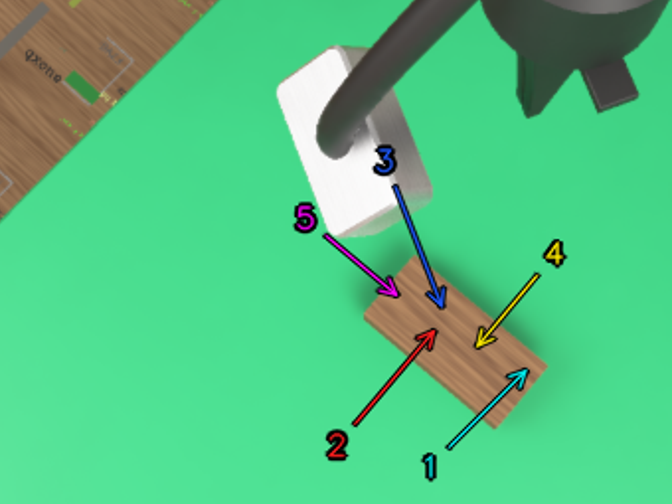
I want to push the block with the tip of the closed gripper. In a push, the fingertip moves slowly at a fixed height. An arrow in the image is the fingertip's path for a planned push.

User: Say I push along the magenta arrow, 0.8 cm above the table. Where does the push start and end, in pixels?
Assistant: From (325, 235) to (396, 294)

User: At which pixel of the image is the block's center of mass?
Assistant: (454, 342)

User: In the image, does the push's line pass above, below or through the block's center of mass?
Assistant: Through it

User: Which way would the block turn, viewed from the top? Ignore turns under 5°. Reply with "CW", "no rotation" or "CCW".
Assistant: no rotation
